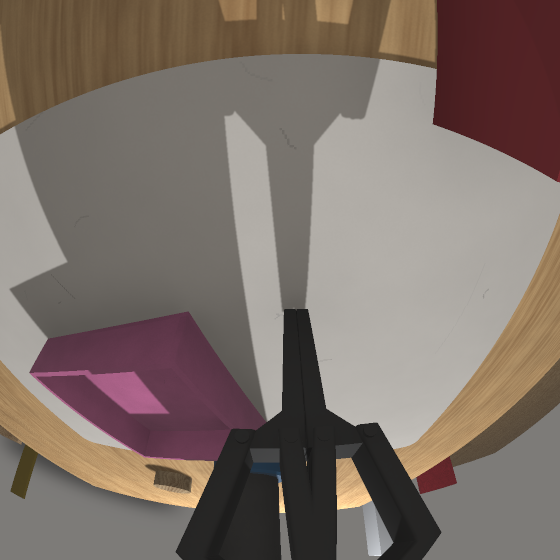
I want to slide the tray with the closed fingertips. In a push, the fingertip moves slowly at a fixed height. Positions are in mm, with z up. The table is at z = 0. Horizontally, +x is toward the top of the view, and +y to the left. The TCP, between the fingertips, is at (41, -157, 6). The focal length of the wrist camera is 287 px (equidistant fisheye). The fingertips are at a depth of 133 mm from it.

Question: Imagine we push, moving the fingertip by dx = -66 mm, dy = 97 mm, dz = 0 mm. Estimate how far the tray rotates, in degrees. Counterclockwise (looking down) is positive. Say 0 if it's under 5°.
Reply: 14

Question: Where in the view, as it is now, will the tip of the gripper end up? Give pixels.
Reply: (147, 386)

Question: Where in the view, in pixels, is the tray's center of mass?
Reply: (158, 402)
